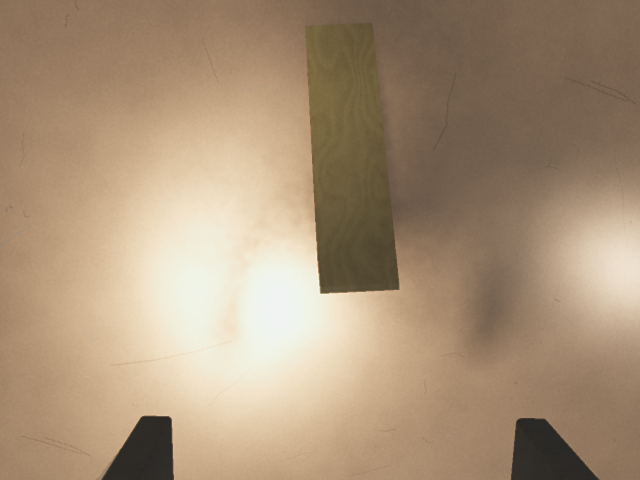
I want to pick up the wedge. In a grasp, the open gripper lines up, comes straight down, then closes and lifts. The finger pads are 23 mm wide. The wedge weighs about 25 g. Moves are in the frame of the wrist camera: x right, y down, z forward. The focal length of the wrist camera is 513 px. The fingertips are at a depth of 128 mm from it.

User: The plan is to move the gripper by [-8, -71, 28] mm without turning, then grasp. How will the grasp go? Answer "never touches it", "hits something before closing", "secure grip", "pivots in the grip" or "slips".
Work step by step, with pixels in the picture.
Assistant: Open fingertips: [174, 188] and [451, 193]
Their height above the table: 25 mm
Way in: clear.
The fingers overlap it by 12 mm from their tips.
Width at the pads: 21 mm
Once gripped, the pads press on it head-on.
Weight: about 25 g
Center of mass: [347, 183], 3 mm horizontally from the middle of where it's gripped
The pads can hold that.
Answer: secure grip

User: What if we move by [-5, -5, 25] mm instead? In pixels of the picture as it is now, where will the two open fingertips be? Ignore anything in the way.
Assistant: [179, 411] and [462, 413]

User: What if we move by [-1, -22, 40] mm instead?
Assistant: [206, 343] and [463, 345]
